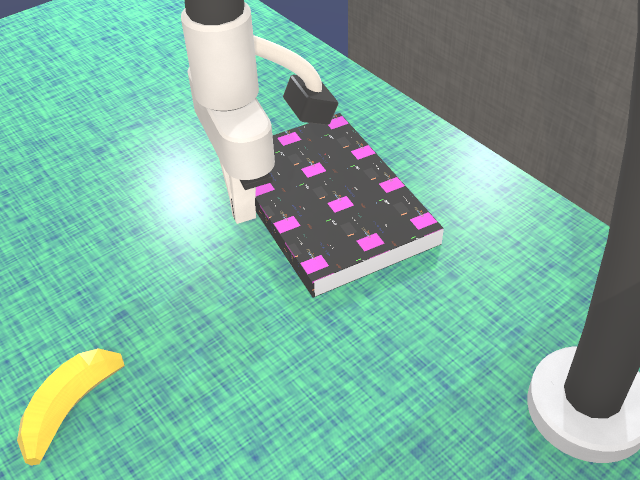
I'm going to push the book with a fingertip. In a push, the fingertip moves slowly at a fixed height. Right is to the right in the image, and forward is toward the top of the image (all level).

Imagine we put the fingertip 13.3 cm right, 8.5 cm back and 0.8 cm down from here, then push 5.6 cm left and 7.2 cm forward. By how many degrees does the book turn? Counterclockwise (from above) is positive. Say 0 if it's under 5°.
-10
